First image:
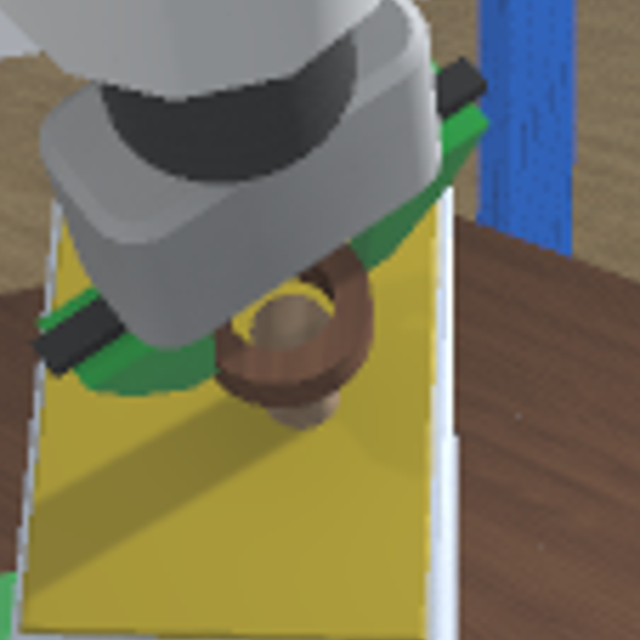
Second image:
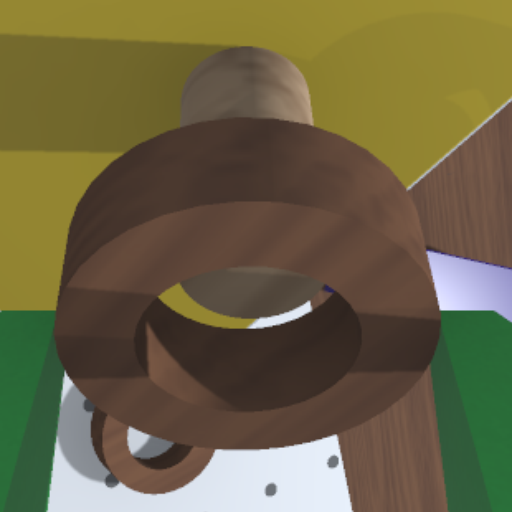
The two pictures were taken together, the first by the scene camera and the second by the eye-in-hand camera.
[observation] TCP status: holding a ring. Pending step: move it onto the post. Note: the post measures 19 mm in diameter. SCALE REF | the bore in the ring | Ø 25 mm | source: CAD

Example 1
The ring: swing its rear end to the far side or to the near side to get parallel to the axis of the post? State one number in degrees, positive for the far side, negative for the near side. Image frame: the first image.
0
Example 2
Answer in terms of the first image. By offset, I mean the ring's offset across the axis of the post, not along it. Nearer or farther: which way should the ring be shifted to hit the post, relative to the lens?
Nearer
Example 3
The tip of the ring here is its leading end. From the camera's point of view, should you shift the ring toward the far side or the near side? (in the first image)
The near side
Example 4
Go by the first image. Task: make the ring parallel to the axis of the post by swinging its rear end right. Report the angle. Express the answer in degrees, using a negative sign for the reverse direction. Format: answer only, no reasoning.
0
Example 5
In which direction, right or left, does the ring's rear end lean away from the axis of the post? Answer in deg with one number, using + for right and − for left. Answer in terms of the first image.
0
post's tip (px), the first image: [290, 329]
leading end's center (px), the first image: [284, 327]
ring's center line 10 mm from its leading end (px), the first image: [280, 307]
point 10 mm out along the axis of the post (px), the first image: [287, 309]
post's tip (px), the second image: [253, 267]
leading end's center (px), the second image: [245, 261]
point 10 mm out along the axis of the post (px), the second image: [256, 329]
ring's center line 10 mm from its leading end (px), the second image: [247, 324]
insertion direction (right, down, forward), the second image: [-0.03, -0.75, 0.67]
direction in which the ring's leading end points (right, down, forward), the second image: [-0.03, -0.75, 0.66]
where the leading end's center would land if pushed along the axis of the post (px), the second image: [245, 259]
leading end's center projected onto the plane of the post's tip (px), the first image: [284, 328]
